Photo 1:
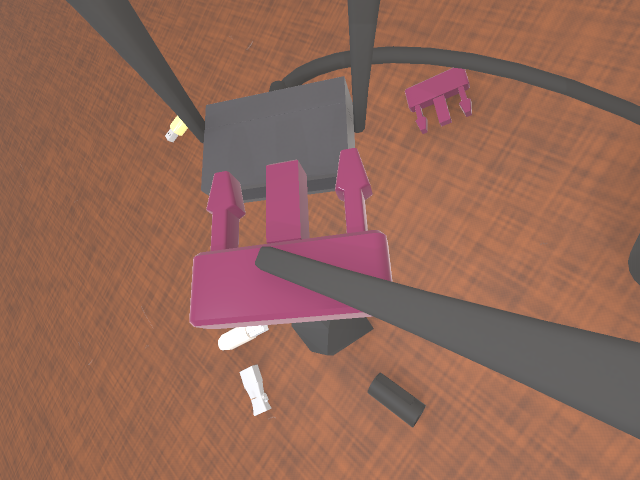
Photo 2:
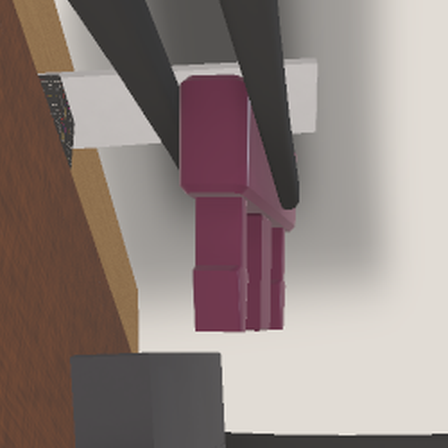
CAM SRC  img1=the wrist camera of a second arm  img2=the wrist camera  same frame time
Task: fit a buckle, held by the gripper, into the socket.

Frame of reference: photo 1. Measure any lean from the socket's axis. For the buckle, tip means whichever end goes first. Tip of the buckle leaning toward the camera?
No
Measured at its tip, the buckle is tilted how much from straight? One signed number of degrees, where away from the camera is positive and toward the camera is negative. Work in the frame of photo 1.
+5°
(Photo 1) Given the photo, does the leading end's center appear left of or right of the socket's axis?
Right
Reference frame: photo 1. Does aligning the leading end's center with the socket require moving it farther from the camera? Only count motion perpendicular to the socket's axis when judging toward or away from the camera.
Yes
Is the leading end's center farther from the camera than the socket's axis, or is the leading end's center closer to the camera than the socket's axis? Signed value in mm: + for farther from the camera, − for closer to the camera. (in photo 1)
-20.9
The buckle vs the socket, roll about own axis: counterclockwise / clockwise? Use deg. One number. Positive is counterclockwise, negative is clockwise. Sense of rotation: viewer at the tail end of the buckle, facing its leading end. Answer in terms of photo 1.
-2
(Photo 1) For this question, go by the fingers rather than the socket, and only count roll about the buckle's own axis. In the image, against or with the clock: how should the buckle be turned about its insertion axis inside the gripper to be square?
against the clock
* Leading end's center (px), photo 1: (286, 168)
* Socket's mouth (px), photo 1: (279, 190)
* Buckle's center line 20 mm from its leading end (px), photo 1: (288, 252)
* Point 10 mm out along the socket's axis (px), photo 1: (279, 223)
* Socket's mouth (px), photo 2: (158, 353)
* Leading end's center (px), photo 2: (245, 330)
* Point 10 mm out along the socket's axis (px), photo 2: (155, 299)
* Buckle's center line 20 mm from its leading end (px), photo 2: (246, 209)
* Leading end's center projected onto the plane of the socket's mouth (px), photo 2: (246, 349)
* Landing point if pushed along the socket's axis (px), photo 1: (286, 155)
